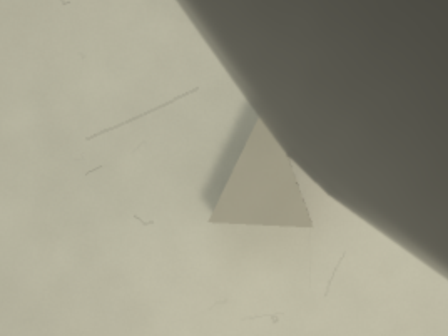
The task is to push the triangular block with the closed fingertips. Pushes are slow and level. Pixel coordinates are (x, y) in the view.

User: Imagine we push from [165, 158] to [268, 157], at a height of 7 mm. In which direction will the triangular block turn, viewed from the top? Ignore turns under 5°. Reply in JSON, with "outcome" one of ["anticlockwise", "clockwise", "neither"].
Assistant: {"outcome": "clockwise"}
